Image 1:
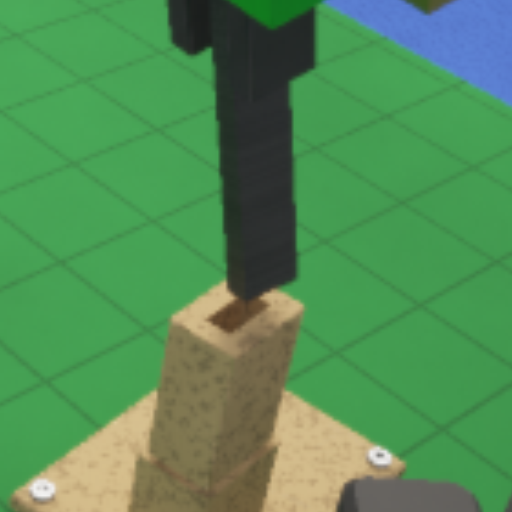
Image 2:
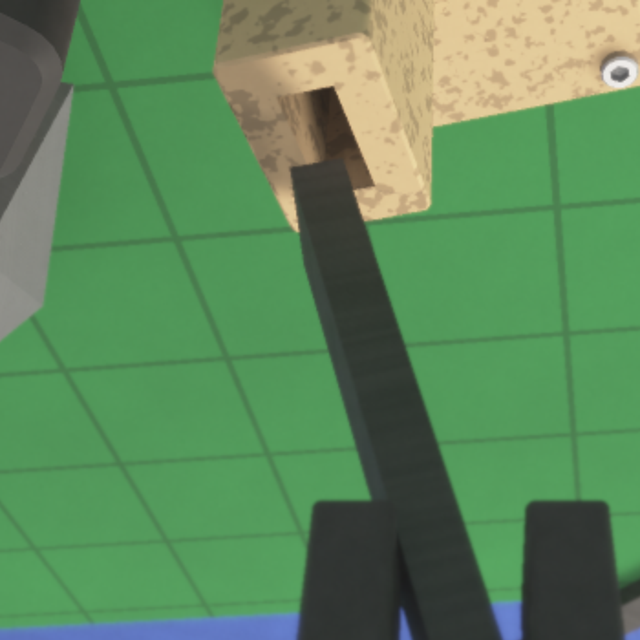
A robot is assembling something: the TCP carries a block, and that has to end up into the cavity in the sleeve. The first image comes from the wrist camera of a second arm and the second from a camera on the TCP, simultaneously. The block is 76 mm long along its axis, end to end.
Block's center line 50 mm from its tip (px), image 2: (427, 552)
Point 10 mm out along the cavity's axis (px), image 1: (246, 275)
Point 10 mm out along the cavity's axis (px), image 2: (322, 206)
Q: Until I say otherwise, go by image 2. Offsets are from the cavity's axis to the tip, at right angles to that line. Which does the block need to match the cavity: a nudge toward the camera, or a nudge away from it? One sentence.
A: It needs a nudge toward the camera.
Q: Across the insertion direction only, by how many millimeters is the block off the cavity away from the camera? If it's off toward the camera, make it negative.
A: +5.1 mm
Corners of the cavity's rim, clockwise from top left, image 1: (204, 319), (246, 290), (271, 304), (230, 334)
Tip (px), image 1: (263, 288)
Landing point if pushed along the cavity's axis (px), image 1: (259, 307)
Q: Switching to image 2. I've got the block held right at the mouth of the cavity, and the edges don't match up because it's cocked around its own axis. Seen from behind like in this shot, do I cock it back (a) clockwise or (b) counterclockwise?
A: b
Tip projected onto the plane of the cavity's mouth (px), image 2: (323, 176)
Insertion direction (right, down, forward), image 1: [-0.09, 0.77, 0.63]
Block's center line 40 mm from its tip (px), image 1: (254, 113)
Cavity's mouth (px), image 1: (238, 312)
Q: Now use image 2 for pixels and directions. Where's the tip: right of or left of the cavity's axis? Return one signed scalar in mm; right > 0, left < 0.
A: -0.2
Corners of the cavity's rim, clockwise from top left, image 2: (275, 97), (333, 85), (375, 186), (321, 196)
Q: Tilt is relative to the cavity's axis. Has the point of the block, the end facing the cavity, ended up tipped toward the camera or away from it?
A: Away from it
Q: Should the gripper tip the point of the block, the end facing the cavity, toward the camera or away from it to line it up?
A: Toward the camera
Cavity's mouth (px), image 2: (327, 143)
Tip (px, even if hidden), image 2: (321, 208)
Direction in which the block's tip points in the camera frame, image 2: [-0.26, -0.79, 0.56]
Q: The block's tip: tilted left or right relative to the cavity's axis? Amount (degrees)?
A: Left, 15 degrees
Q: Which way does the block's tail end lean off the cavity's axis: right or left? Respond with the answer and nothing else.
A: Right
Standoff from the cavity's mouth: 5.2 mm
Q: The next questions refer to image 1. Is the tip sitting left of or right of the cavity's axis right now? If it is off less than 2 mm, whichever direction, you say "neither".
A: Right
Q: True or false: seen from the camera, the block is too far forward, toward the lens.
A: False
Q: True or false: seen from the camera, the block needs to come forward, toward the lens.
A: True
